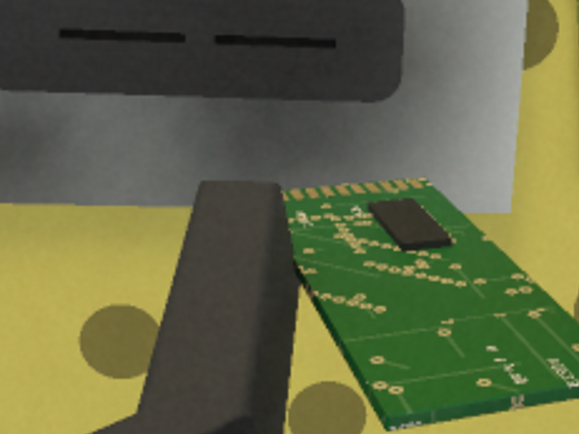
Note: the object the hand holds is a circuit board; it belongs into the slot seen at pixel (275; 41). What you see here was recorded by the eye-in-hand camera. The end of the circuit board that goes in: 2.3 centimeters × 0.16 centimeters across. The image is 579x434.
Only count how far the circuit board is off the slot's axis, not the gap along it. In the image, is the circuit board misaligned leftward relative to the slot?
No
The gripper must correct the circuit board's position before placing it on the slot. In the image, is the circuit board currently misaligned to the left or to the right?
To the right
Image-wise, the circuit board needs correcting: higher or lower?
Higher
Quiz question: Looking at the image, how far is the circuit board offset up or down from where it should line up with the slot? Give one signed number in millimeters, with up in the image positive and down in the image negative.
-5.7 mm
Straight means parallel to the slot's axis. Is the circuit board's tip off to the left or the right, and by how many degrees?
The left, 14°
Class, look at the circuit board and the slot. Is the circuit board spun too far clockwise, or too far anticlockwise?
anticlockwise
